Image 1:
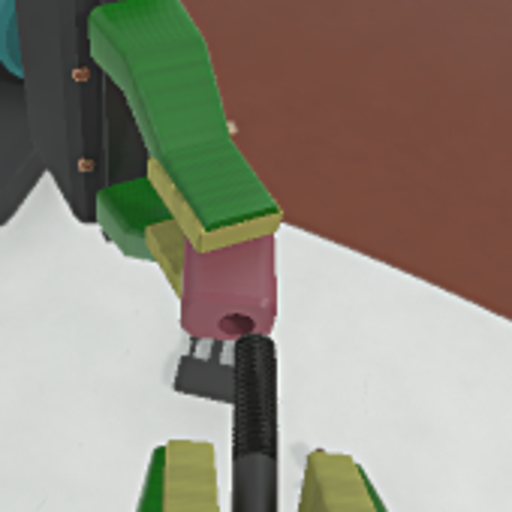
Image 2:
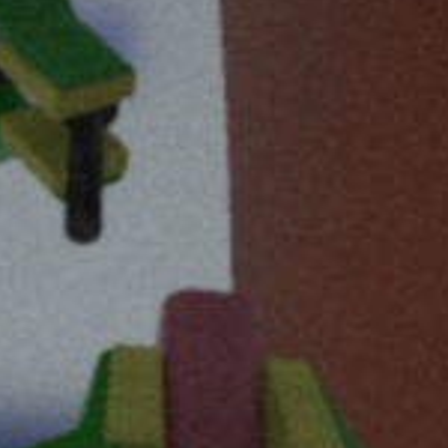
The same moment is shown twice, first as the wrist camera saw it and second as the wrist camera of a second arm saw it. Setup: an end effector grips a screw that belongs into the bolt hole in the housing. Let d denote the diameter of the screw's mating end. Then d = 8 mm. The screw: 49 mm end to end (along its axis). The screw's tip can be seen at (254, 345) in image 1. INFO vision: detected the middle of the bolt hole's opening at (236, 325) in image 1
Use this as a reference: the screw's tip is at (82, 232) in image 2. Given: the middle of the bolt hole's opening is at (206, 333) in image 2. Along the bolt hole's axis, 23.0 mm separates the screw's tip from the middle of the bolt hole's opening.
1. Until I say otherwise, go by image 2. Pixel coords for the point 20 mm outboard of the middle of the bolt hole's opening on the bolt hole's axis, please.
(205, 253)

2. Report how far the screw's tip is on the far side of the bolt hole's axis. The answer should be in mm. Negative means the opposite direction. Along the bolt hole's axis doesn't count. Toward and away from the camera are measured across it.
-0.8

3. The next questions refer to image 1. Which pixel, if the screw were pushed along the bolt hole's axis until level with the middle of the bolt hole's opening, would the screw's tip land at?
(253, 253)

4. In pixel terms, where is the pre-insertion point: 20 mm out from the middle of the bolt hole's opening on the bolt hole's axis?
(235, 399)

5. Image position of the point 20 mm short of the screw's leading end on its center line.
(255, 436)

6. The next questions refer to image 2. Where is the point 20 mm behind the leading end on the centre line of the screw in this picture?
(85, 168)

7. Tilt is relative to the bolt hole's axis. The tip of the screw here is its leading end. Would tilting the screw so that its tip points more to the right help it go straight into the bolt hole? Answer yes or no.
no

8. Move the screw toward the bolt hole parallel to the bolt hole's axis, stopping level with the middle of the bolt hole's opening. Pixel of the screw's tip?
(70, 321)
